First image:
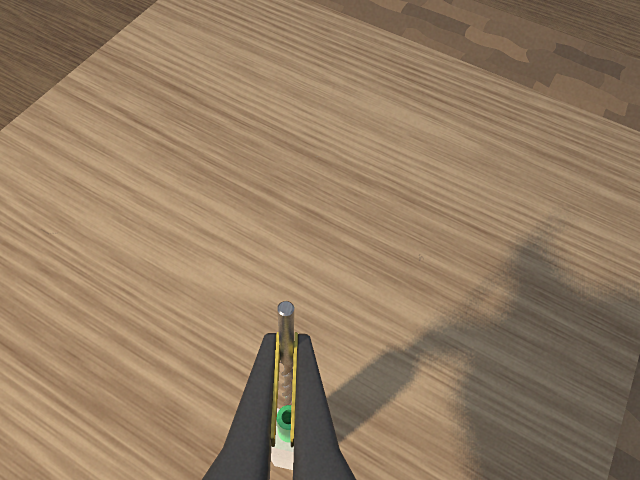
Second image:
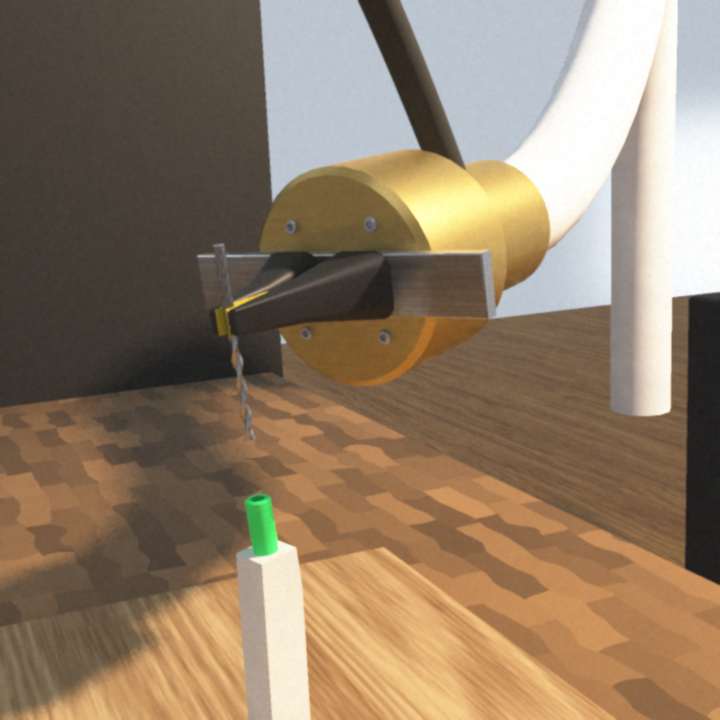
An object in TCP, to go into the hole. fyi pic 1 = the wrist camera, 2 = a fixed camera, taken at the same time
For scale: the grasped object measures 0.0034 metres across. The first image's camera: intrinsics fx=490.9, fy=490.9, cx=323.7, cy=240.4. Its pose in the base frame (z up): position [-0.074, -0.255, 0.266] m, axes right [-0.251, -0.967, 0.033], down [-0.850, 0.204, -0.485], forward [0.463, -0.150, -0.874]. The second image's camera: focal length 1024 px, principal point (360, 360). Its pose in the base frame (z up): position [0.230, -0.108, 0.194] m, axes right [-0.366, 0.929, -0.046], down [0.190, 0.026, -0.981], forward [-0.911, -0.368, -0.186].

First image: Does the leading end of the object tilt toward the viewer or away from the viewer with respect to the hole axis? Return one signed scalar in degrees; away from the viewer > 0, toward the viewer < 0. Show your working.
If it were straight, the object would be seen about 17° from end-on
It's seen about 17° from end-on
Its tail end leans 17 - 17 = 0°
Final answer: 0
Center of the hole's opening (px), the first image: (288, 416)
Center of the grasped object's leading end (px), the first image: (287, 401)
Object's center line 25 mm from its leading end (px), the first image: (287, 372)
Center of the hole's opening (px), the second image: (257, 498)
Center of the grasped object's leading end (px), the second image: (249, 439)
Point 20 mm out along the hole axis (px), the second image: (248, 439)
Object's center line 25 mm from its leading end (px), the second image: (237, 362)
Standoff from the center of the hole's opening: 19.6 mm
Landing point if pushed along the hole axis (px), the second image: (259, 498)
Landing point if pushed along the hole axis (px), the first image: (288, 419)
